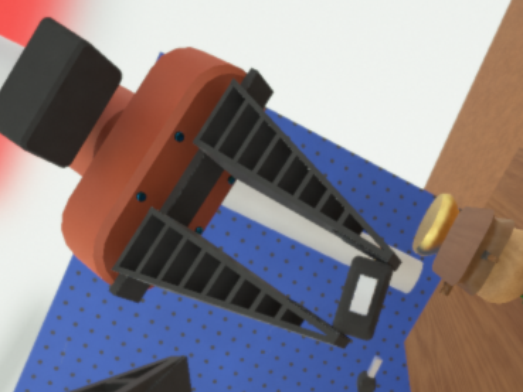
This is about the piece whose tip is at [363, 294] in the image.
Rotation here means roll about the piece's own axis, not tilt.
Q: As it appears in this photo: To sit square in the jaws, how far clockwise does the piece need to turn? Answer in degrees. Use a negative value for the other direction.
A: 16
